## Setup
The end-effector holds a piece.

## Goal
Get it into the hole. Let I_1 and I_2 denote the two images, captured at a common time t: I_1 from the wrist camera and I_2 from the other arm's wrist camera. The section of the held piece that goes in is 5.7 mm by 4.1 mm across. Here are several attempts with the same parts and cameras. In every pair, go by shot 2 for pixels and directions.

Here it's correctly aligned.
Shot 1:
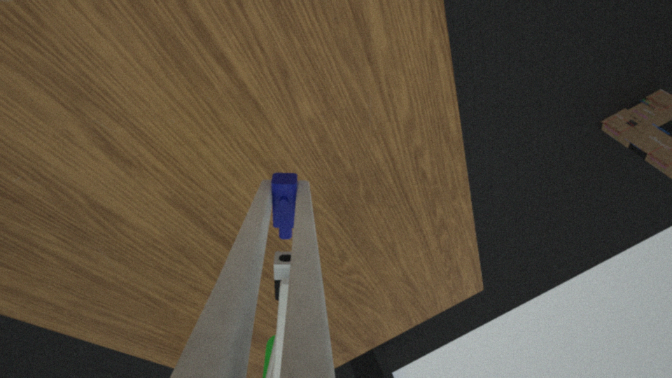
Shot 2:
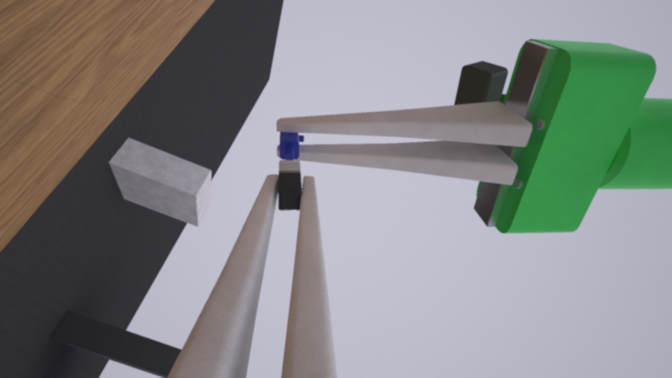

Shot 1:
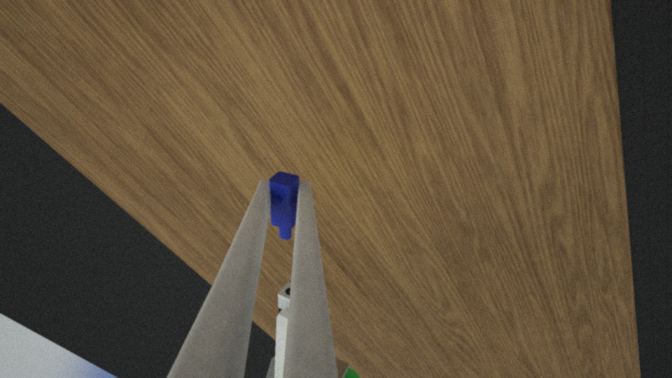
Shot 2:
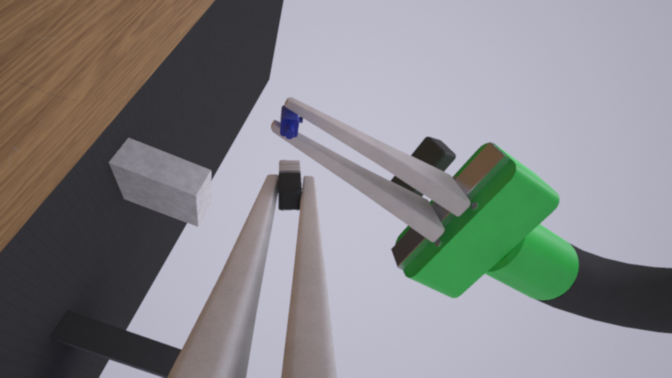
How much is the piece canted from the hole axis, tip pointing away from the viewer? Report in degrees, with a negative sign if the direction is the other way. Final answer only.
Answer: 0.0
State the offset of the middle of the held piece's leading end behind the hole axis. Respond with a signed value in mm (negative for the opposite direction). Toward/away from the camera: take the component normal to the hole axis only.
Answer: -3
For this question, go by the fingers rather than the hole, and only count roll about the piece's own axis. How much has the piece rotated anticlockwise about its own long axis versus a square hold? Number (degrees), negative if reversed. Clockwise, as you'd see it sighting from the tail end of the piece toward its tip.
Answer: -24.4
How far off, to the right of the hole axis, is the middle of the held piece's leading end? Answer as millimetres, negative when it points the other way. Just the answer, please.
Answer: 0
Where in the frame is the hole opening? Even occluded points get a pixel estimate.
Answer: [289, 170]
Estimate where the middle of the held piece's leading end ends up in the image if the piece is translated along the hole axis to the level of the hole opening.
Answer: [289, 164]

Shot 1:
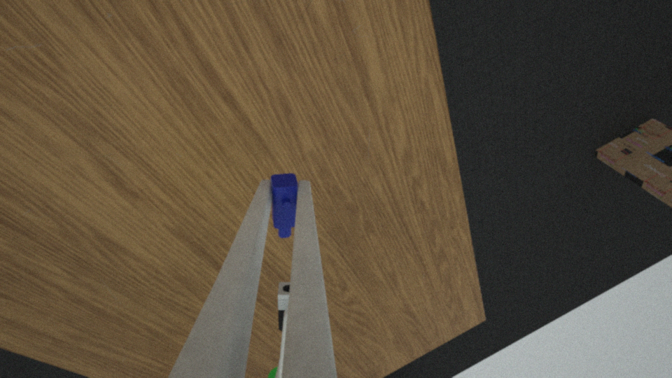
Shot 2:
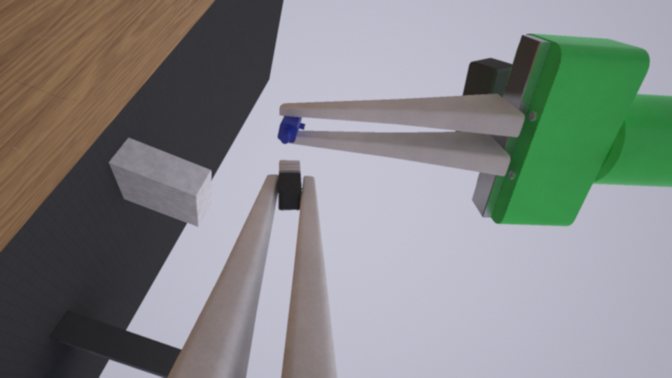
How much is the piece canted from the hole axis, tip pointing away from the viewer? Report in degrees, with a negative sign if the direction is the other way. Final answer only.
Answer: -0.9
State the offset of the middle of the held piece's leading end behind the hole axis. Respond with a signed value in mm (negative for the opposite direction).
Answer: -2
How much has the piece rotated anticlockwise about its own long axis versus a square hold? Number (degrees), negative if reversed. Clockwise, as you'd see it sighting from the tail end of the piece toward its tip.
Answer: +11.6
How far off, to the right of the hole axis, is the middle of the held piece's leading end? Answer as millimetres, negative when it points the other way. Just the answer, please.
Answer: -2
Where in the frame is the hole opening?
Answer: [289, 170]
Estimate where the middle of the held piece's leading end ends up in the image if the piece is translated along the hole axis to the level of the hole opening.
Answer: [284, 166]

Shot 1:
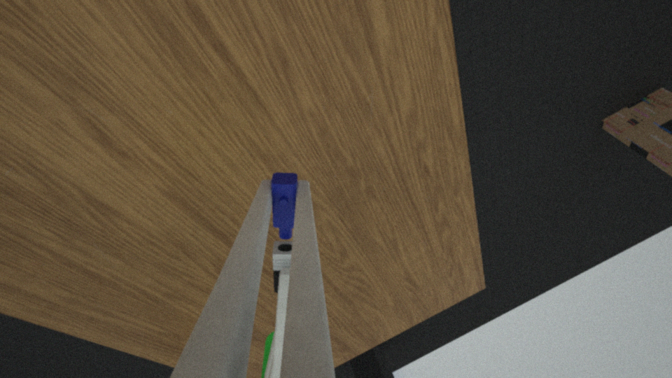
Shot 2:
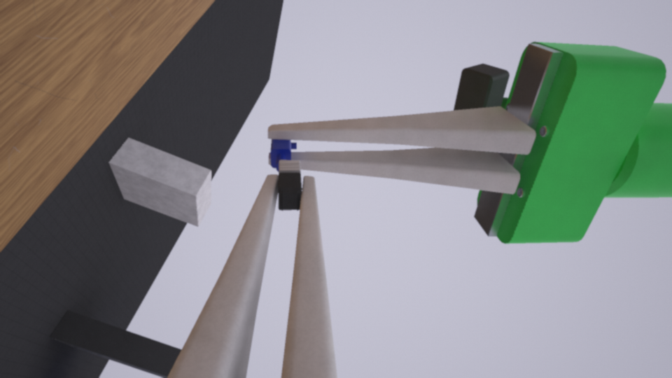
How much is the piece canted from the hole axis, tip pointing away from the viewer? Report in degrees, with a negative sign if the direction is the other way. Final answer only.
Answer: 0.0
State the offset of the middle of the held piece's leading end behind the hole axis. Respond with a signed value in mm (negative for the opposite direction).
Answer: 0
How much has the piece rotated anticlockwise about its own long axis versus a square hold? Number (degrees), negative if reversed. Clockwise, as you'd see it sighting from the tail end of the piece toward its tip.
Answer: -0.7
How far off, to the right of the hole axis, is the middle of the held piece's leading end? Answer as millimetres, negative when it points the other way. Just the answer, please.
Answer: -4
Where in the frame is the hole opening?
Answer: [289, 170]
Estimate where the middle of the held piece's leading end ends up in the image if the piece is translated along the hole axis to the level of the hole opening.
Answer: [280, 170]
